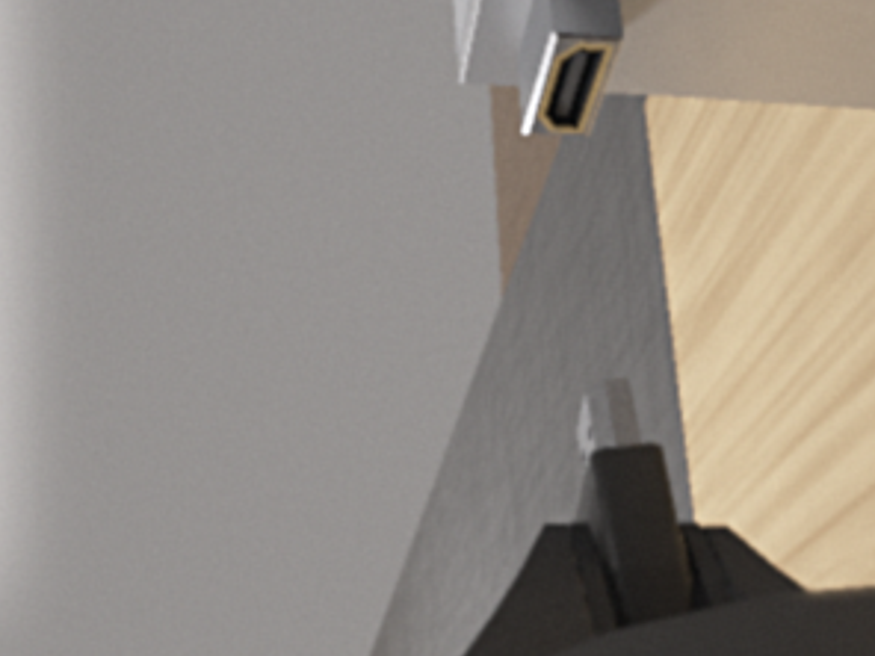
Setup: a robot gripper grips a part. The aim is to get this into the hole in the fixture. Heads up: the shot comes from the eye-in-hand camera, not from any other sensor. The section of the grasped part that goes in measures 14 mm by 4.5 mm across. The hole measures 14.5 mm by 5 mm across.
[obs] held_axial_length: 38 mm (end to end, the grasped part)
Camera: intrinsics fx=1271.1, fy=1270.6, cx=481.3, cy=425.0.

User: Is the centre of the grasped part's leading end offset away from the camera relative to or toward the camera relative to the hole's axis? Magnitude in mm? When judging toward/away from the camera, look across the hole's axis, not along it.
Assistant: 3.3 mm away

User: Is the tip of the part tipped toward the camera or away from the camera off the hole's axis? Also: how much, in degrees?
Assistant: 0°

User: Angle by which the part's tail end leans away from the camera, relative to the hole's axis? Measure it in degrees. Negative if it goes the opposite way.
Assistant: 0

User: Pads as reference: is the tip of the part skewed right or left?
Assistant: Left

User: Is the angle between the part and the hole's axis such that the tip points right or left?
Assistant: Left

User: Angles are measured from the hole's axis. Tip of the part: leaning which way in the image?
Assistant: Left

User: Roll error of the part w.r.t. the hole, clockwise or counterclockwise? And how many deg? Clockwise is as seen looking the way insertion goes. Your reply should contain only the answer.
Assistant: 8° counterclockwise

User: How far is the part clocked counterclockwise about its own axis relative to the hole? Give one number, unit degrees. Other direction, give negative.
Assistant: +8

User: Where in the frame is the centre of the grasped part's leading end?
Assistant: (601, 409)

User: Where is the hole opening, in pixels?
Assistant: (571, 89)

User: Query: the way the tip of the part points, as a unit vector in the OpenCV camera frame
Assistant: [-0.12, -0.89, 0.44]

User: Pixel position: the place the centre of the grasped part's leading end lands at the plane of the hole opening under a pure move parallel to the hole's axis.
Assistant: (569, 107)
